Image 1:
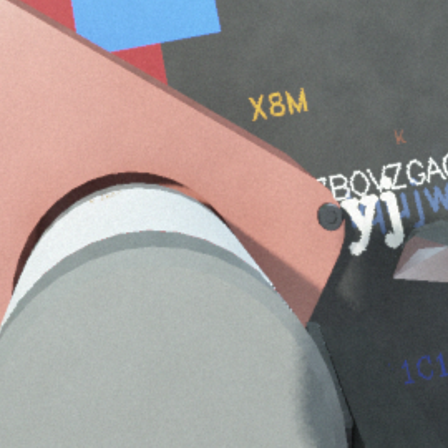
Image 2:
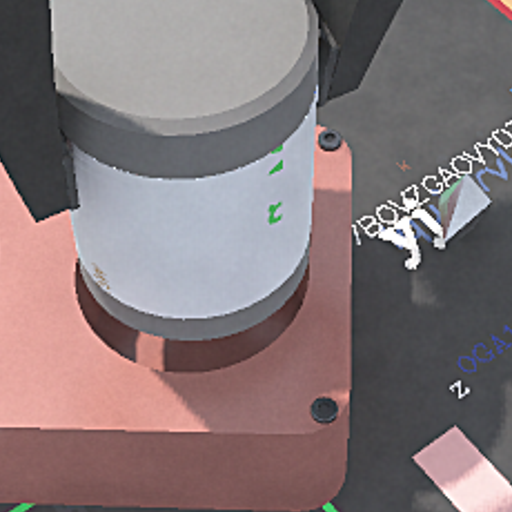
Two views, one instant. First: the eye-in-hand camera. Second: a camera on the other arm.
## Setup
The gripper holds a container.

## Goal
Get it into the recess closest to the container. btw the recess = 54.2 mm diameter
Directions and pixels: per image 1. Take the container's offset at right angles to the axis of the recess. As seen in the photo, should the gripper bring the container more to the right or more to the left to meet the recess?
It should bring it more to the left.
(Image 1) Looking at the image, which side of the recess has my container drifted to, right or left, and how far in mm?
Right, 1.3 mm
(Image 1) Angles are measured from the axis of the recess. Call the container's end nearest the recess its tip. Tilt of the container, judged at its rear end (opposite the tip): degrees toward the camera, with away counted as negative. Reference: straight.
2.4°
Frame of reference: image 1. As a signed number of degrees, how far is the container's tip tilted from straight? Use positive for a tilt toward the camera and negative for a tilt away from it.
-2.4°
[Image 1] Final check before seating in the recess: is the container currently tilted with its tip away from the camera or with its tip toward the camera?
It is tilted with its tip 2.4° away from the camera.
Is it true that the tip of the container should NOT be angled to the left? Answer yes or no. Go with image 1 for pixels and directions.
yes
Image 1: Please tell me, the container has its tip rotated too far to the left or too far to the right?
Too far to the left.
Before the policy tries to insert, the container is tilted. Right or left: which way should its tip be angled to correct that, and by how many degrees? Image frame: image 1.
Right, 2.9 degrees
